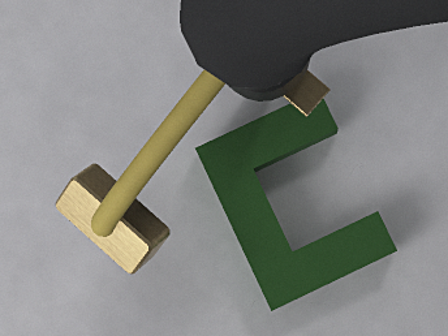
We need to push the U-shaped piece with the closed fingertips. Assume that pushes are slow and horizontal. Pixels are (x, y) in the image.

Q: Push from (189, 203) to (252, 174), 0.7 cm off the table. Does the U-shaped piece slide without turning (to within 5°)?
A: No.
